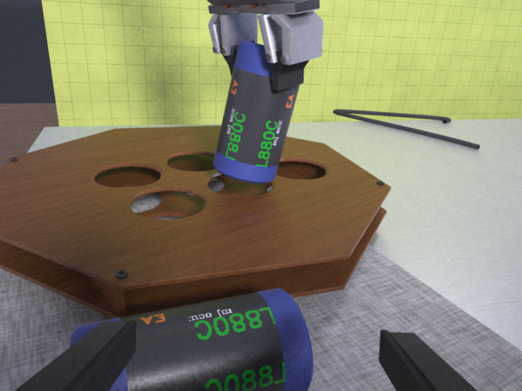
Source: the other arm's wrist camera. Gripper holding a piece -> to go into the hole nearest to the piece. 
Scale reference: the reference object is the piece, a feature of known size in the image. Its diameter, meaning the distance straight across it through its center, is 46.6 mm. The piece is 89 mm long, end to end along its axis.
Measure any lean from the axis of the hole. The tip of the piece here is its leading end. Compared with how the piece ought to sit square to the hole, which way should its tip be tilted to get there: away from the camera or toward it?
Away from the camera
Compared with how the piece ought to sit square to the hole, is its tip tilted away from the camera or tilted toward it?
Toward it
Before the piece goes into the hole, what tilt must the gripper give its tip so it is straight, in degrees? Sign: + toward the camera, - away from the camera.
-4°
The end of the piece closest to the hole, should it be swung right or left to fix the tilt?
It should be swung right.
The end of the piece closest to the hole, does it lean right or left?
It leans left.
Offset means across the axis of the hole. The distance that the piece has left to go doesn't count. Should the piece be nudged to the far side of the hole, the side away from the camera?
Yes
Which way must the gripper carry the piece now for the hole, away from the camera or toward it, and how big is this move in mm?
Away from the camera, 7 mm.
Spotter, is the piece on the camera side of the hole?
Yes
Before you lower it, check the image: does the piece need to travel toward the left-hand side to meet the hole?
Yes
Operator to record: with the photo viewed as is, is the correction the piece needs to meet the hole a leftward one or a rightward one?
Leftward
